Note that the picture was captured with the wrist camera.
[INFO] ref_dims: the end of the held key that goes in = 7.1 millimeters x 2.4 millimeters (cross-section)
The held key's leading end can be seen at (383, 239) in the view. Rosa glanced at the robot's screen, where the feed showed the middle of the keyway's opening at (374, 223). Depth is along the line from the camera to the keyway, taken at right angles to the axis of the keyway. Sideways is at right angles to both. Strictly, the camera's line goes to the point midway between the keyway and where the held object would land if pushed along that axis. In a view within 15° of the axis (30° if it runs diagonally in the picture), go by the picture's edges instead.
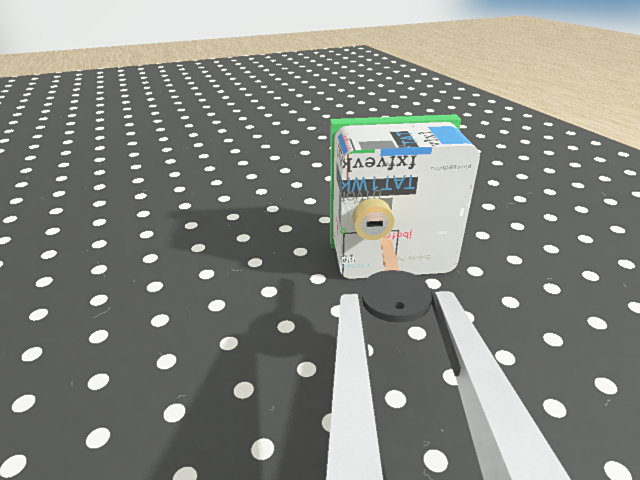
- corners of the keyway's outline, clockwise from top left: (366, 221), (383, 220), (382, 226), (366, 227)
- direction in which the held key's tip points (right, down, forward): [-0.01, -0.56, 0.83]
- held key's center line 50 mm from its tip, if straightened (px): (411, 314)
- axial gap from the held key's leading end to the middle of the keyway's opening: 7.1 mm
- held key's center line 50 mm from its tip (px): (400, 315)
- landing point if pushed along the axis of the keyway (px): (380, 231)
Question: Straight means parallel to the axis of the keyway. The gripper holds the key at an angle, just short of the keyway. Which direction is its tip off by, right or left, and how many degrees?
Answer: Right, 4 degrees
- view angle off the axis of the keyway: 34°
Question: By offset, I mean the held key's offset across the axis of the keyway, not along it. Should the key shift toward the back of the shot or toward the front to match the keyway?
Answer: Toward the front
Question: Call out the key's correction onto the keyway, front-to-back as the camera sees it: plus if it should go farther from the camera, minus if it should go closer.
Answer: -5.2 mm
